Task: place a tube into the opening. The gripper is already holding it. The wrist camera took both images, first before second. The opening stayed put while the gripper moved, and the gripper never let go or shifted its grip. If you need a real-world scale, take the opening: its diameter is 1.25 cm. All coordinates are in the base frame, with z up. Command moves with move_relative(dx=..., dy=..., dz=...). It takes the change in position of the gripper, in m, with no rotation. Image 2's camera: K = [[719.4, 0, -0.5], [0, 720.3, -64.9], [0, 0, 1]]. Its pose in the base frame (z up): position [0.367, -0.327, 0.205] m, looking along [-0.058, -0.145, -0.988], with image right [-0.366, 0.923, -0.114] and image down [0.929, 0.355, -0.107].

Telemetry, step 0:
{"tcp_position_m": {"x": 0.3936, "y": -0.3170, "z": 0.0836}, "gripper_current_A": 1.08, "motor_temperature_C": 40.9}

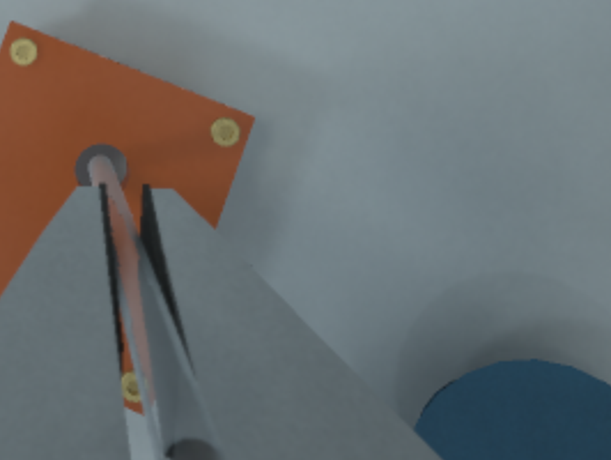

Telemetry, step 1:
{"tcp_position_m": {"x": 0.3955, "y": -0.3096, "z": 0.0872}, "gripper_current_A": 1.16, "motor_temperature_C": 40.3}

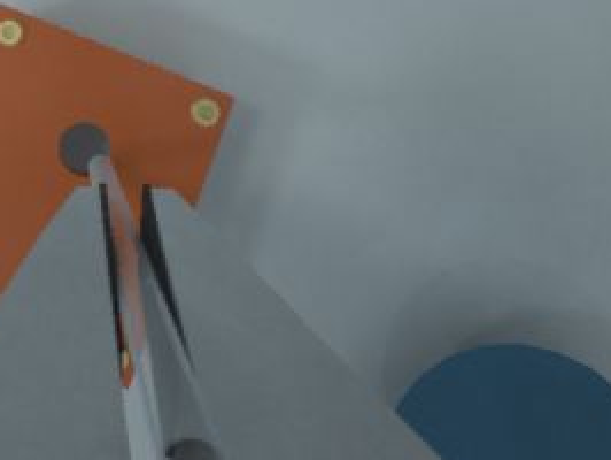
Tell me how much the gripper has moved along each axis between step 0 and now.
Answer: {"x": 0.0019, "y": 0.0074, "z": 0.0036}
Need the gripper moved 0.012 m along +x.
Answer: move_relative(dx=0.0120, dy=0.0000, dz=0.0000)
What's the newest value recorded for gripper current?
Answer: 1.16 A
